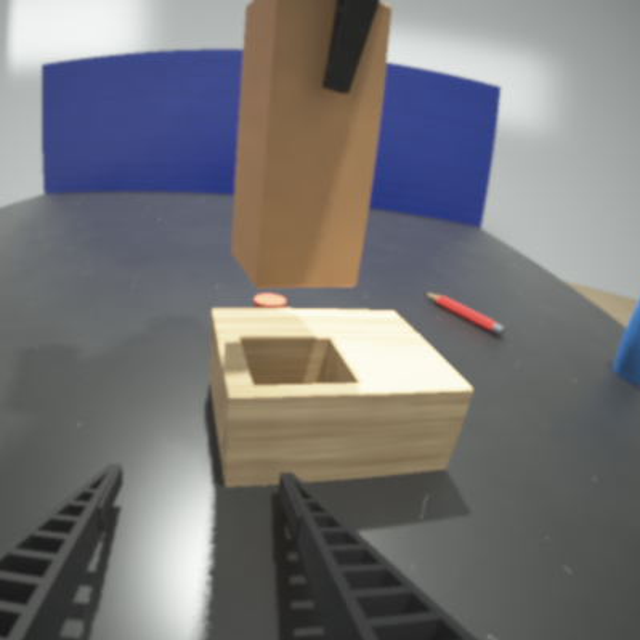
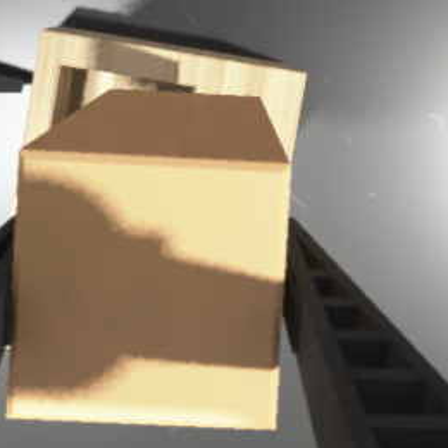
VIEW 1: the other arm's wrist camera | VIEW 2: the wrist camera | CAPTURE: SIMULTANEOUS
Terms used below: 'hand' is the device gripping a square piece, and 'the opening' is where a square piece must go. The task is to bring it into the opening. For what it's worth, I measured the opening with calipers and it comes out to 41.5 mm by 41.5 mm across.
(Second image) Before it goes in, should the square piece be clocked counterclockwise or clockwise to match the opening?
clockwise
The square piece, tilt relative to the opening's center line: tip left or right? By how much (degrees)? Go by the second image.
right, 3°
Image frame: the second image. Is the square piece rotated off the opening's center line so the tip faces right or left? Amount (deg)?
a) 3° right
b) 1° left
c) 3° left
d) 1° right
a
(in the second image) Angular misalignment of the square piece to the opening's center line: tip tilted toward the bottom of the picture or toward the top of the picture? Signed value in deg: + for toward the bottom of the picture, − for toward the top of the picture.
1
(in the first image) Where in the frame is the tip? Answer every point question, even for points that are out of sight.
(290, 269)
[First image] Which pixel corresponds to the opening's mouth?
(296, 357)
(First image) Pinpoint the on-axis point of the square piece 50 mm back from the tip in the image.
(302, 150)
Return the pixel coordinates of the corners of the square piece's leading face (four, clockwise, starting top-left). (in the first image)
(234, 255), (315, 255), (351, 286), (257, 288)
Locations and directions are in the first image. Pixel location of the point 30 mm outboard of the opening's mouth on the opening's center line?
(304, 287)
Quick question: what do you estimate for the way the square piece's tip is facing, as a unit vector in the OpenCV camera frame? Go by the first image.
[-0.06, 0.83, 0.55]
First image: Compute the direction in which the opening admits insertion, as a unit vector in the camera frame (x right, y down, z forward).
[-0.05, 0.86, 0.50]
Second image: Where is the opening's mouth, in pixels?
(116, 141)
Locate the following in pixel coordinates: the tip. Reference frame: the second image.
(181, 166)
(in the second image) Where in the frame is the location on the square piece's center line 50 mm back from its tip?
(170, 205)
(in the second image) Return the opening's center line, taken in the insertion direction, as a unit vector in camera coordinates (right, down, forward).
[-0.08, -0.05, 1.00]
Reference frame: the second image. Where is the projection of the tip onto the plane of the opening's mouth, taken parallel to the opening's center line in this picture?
(180, 147)
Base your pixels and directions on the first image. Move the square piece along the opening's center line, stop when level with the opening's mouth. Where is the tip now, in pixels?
(283, 337)
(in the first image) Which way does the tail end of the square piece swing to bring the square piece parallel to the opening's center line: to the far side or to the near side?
far side
